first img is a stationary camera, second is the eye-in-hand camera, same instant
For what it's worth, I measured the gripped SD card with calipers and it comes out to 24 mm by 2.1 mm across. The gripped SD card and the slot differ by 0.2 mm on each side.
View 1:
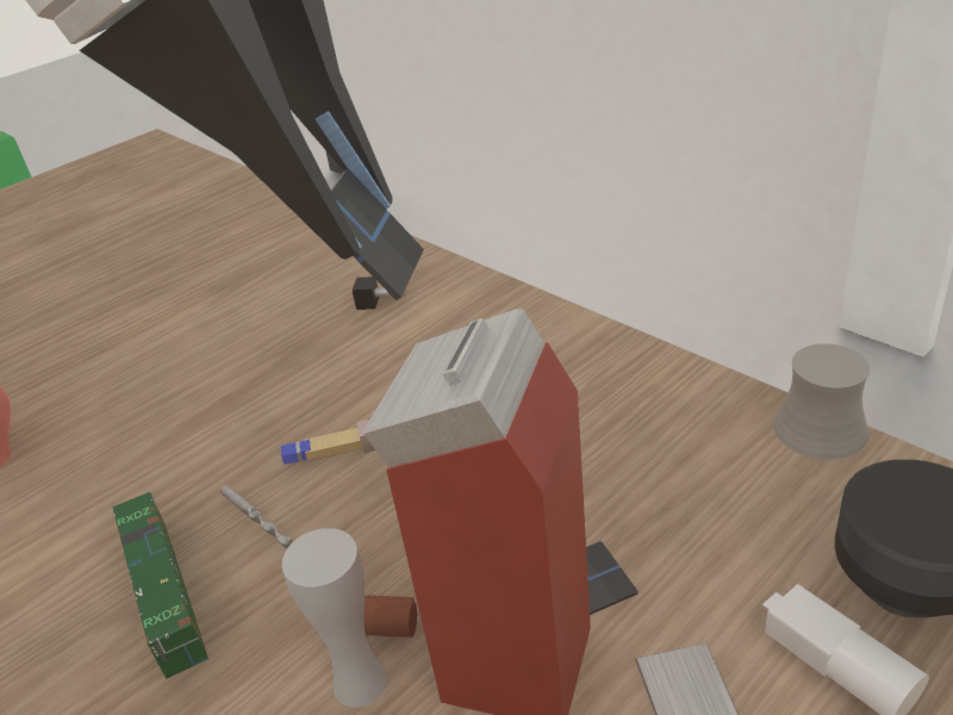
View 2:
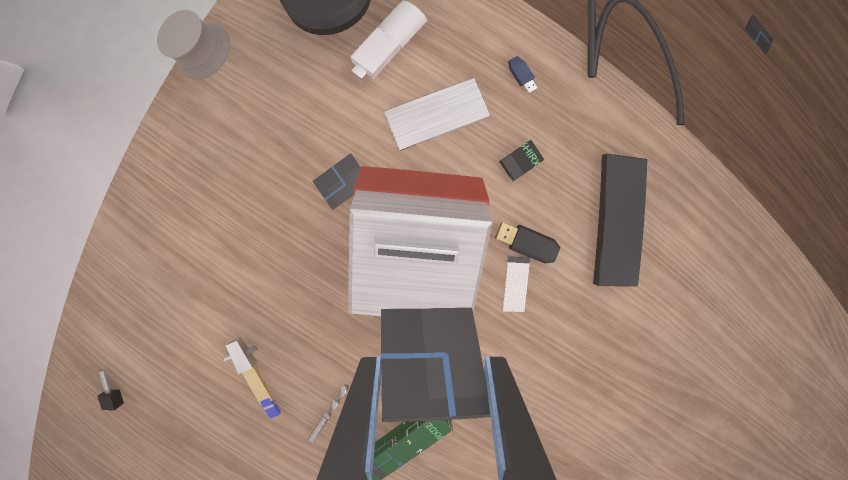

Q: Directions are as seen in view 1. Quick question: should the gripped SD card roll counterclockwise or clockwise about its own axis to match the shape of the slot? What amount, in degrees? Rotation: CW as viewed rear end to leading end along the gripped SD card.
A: clockwise, 3 degrees
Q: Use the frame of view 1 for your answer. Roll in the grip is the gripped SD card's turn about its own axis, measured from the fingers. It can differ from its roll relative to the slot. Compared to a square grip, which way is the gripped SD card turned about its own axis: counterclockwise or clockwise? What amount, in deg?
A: clockwise, 3 degrees
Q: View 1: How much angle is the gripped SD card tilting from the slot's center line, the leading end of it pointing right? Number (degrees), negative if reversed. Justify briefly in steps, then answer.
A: Leading end at (410,274)
30 mm back along its center line: (336,196)
If it were straight, that would be at (351,185)
The difference has a component of 18.5 px left
At about 3.71 px/mm, that's 18.5 / 3.71 = 5.0 mm
Its rear end leans asin(5.0 / 30) = 10° that way, so its leading end points right
Final answer: 10
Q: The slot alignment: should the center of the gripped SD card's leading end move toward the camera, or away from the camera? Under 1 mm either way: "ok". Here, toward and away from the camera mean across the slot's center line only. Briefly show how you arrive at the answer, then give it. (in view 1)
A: View 1: leading end at (410,274), slot at (462,344)
View 2: leading end at (426,310), slot at (416,255)
Let g be the gap along the axis, d the offset away from view 1's camera, and s the offset to the right in view 1
s ≈ -1.1 mm
In view 1 it looks 24.6 mm out along the axis: 0.93 g + 0.38 d = 24.6
In view 2 it looks 3.1 mm across the axis (right is positive): -0.85 d - 0.53 s = 3.1
Solving: g = 27.7 mm, d = -3.0 mm
Final answer: away
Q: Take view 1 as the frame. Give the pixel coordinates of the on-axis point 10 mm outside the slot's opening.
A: (445,318)
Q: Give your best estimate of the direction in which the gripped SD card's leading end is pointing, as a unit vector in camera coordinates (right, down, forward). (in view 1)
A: [0.64, 0.67, 0.38]
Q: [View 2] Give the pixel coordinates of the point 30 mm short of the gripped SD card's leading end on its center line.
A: (436,410)
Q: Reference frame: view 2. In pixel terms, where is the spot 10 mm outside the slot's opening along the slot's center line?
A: (415,273)
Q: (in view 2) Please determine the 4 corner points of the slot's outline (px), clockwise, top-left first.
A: (378,248), (455,255), (454,261), (377,254)
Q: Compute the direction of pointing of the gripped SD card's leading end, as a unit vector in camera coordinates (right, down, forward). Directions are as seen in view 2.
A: [-0.07, -0.63, 0.77]
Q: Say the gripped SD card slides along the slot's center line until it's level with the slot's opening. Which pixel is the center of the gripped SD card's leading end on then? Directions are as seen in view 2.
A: (426,253)
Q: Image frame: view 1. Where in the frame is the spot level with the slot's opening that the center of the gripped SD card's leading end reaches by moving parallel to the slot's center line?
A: (461,349)
